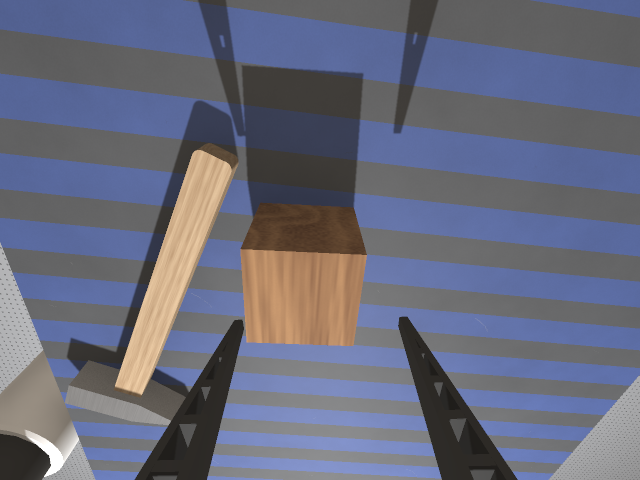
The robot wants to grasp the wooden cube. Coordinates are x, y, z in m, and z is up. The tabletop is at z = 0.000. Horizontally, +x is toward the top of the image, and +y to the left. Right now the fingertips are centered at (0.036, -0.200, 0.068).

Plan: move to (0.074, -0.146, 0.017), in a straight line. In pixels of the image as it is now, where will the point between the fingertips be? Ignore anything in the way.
(231, 215)

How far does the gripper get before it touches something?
About 0.030 m

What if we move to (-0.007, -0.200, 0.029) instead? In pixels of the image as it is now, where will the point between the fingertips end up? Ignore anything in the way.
(320, 330)

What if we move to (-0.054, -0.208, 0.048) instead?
(332, 399)
